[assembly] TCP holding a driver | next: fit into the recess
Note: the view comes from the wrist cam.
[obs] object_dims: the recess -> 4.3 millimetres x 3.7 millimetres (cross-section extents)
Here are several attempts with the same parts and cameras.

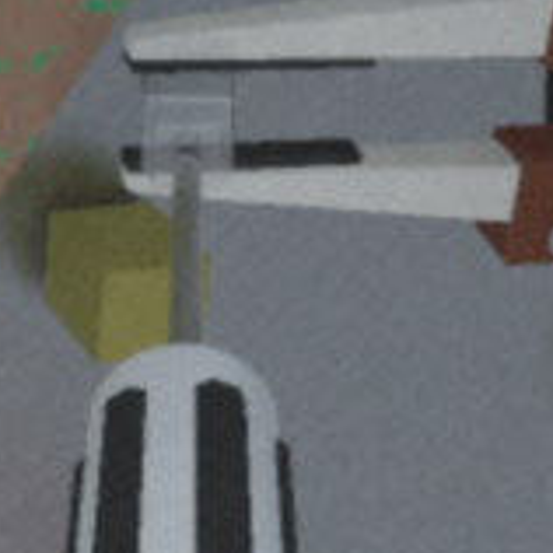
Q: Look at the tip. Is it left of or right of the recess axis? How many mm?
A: 0 mm
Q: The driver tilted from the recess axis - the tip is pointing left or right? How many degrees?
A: 0.0 degrees
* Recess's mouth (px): [187, 158]
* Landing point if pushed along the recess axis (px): [187, 158]
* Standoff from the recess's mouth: 2 mm

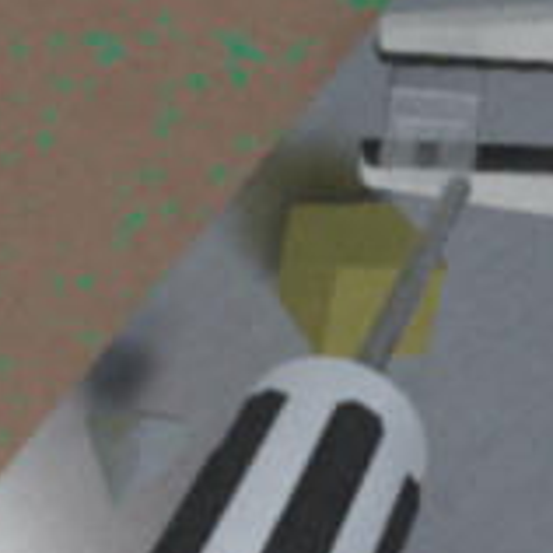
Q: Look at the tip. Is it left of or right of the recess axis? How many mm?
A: Right, 5 mm
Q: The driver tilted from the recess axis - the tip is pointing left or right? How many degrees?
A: Right, 8.9 degrees
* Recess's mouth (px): [427, 154]
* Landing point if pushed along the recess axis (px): [459, 176]
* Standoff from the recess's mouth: 3 mm

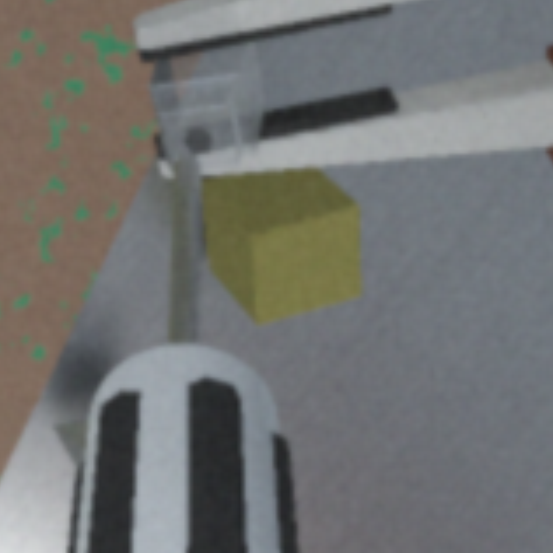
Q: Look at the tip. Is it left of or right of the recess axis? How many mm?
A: Left, 1 mm
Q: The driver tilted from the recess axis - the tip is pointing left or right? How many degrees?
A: Left, 4.9 degrees
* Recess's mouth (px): [198, 141]
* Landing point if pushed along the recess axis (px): [191, 146]
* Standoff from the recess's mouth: 5 mm

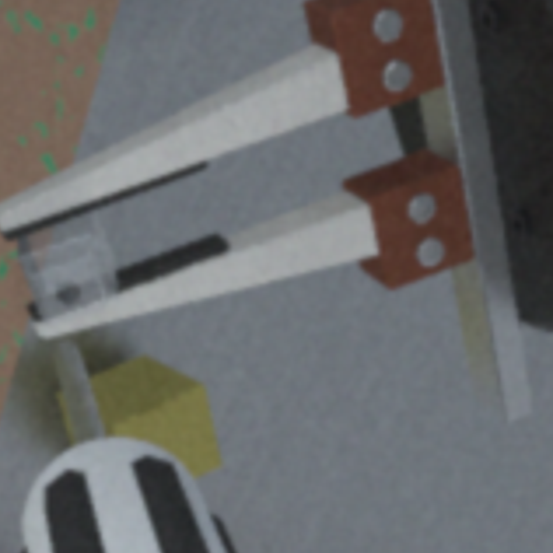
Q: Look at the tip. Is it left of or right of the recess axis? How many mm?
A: Left, 1 mm
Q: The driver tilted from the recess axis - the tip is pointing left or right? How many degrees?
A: Left, 4.4 degrees
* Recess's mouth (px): [68, 293]
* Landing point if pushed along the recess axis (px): [64, 285]
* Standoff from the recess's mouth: 25 mm
